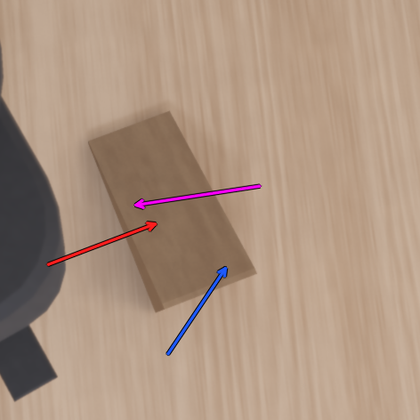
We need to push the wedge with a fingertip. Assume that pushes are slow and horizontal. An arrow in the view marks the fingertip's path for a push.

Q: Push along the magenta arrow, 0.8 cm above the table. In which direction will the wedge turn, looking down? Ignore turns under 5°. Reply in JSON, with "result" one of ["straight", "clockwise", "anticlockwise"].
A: {"result": "anticlockwise"}
